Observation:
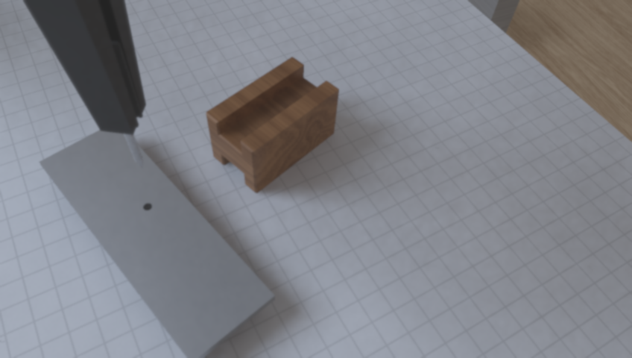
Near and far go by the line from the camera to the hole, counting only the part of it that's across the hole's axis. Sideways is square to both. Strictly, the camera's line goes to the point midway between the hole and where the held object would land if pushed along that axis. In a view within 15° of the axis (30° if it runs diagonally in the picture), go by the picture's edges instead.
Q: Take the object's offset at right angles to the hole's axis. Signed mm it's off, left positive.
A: -3.4 mm
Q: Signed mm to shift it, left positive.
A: 3.4 mm
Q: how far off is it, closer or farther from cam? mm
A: farther, 2.8 mm
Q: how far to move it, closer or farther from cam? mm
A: closer, 2.8 mm
